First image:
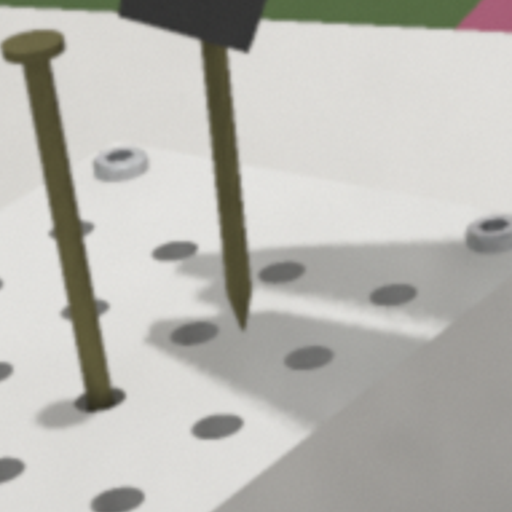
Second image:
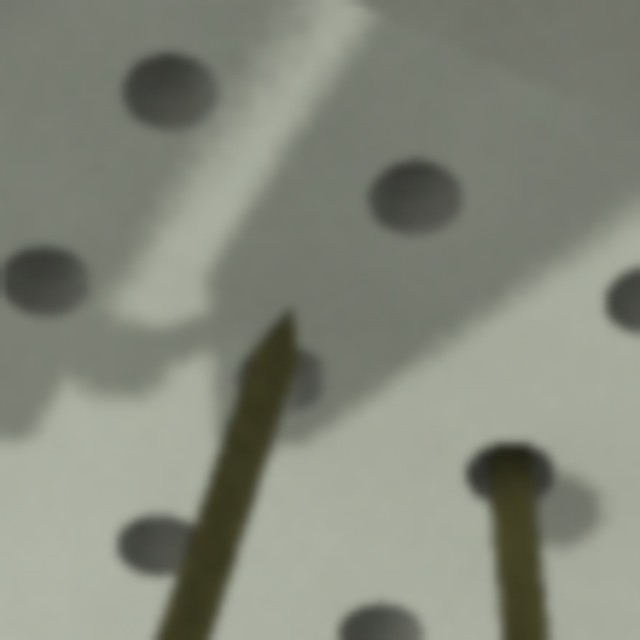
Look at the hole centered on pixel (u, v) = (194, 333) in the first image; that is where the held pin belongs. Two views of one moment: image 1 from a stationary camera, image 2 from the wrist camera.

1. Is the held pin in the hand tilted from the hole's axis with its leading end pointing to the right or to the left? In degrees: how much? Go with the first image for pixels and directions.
left, 3 degrees

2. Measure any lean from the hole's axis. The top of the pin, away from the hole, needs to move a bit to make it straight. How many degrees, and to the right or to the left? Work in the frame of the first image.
3° to the left

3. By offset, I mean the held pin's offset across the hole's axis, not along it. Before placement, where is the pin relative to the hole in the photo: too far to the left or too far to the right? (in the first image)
It's too far to the right.

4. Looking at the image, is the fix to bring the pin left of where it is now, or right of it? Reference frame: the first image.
The fix is to bring it left.

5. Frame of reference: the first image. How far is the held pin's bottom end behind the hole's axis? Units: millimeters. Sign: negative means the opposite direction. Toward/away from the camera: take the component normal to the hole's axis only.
-1.5

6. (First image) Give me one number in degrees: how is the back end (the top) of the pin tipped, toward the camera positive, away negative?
-12°

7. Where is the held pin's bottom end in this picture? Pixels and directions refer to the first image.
(243, 330)

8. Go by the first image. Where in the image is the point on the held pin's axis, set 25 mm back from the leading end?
(214, 54)

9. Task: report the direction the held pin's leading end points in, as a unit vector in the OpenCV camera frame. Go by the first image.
[0.05, 0.98, 0.20]

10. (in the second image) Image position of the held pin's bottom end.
(290, 311)

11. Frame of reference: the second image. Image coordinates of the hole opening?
(282, 379)

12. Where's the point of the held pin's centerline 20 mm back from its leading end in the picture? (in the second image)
(191, 613)

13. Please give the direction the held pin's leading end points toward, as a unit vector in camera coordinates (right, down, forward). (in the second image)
[0.26, -0.56, 0.79]

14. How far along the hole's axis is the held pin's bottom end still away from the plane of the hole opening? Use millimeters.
0.2 mm

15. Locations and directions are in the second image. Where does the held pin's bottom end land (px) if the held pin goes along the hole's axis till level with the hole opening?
(290, 309)

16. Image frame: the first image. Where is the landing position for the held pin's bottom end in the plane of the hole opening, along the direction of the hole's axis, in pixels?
(243, 332)
